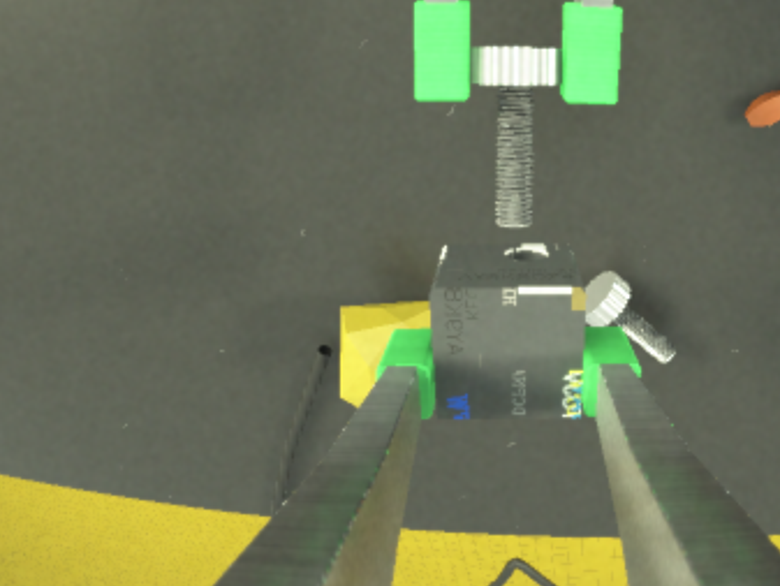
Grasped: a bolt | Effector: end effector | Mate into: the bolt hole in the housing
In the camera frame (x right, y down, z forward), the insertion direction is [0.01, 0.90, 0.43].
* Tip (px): (514, 223)
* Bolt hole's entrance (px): (526, 253)
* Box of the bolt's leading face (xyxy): [496, 219, 531, 228]
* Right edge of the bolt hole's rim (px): (547, 253)
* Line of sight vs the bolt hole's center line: 72 degrees
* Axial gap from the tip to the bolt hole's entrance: 6 mm
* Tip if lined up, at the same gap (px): (526, 227)
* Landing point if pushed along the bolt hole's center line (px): (514, 249)

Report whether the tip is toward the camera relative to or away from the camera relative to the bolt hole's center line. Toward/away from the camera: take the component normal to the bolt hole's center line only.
Away

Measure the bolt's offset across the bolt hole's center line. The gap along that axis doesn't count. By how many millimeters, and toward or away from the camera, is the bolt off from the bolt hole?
3 mm away from the camera.

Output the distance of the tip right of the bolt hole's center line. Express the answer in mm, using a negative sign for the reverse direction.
-3

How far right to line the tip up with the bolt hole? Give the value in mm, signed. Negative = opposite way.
3
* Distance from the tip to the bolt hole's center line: 4 mm
